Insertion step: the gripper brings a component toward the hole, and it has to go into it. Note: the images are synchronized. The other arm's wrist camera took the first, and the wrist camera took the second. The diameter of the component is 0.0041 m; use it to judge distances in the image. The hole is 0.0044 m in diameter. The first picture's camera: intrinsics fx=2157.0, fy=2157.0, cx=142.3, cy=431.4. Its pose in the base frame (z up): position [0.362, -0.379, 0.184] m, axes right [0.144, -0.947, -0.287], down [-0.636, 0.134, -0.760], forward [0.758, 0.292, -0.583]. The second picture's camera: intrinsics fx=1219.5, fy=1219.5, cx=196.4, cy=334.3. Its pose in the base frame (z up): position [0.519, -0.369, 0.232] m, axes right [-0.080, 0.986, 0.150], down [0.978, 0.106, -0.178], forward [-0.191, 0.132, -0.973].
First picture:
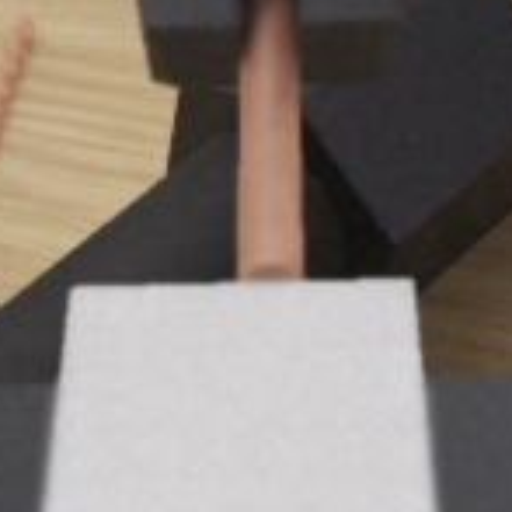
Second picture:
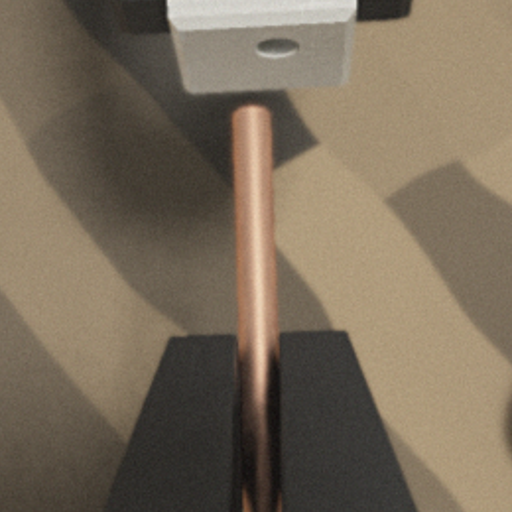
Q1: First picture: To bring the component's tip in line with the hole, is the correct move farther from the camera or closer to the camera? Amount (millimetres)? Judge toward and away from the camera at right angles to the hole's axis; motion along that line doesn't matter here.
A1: Farther, 0.5 mm
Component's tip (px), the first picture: [270, 284]
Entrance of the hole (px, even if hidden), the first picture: [220, 363]
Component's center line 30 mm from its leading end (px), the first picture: [269, 41]
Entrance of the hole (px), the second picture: [277, 48]
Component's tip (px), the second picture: [251, 111]
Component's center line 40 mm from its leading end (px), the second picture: [263, 487]
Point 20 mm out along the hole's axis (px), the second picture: [283, 225]
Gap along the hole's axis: 7.3 mm
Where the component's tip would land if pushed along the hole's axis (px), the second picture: [249, 48]
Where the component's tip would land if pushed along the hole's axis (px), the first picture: [270, 357]
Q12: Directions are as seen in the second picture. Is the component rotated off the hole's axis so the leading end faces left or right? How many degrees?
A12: 0°
